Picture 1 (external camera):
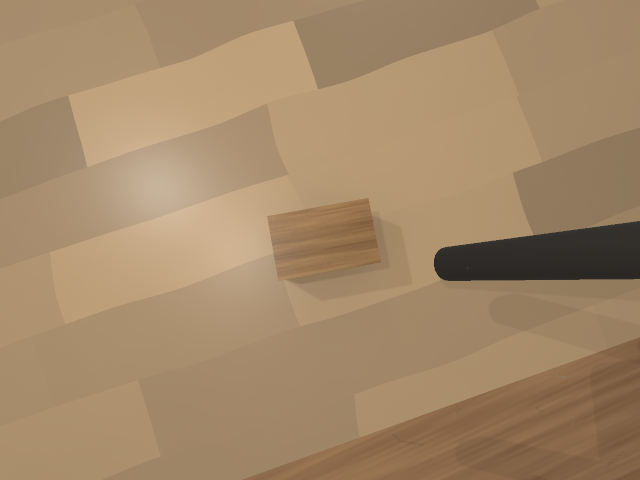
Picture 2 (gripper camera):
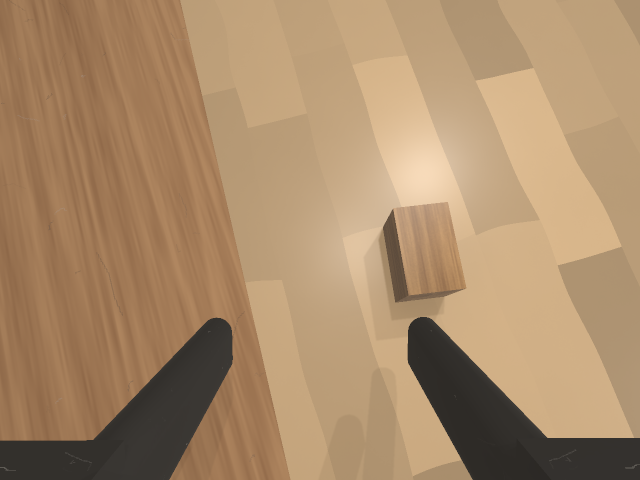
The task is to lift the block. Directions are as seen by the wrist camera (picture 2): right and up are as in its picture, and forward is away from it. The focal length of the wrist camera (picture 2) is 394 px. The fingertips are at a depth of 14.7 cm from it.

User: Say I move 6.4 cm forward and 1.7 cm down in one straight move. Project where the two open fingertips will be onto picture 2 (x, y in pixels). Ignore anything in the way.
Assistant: (259, 344) and (380, 343)

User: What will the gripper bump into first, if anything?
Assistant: The table

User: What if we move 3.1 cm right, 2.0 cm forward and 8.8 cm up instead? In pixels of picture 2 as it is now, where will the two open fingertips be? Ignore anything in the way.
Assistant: (315, 125) and (468, 125)
